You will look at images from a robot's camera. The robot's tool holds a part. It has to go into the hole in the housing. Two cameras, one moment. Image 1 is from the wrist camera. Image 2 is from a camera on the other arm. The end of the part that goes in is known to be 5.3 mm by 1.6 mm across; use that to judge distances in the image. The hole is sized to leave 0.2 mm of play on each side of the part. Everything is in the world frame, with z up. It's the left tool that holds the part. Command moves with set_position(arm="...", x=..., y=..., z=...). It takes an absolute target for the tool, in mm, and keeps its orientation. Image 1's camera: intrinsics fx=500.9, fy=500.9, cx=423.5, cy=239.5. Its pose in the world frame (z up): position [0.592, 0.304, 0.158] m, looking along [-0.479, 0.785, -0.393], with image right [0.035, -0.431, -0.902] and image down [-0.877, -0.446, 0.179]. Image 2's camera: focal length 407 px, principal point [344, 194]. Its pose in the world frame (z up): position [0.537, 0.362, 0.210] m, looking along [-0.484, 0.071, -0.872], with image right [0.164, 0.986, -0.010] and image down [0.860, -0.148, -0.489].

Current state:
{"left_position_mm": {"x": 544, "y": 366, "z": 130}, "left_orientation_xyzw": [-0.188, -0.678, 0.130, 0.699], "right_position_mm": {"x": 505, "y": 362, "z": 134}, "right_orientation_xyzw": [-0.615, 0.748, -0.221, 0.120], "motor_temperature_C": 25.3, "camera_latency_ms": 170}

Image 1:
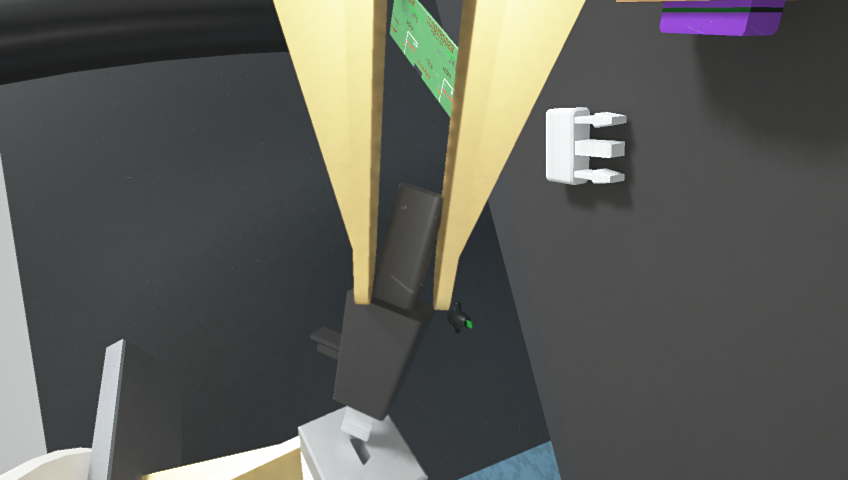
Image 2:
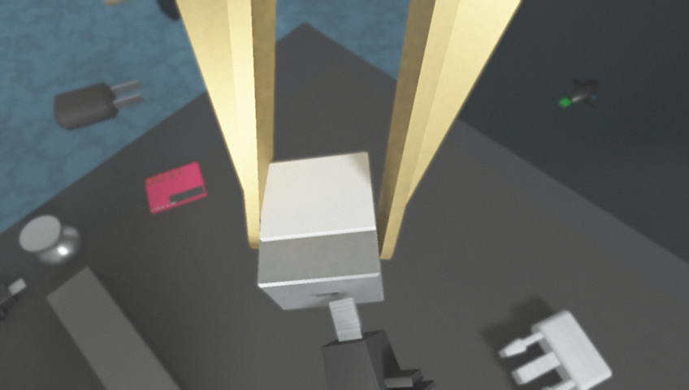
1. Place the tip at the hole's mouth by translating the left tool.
set_position(arm="left", x=543, y=363, z=130)
